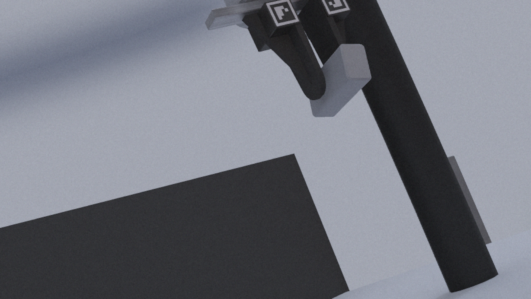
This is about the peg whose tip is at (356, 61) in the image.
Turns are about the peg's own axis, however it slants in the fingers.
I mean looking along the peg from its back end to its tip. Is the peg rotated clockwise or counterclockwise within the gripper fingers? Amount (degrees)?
counterclockwise, 15.0°
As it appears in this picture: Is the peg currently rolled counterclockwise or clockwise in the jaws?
clockwise
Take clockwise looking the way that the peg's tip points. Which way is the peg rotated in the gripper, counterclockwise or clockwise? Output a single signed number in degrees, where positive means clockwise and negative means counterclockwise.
-15.0
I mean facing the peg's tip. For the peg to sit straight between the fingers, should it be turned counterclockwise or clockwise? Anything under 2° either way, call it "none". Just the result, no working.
counterclockwise
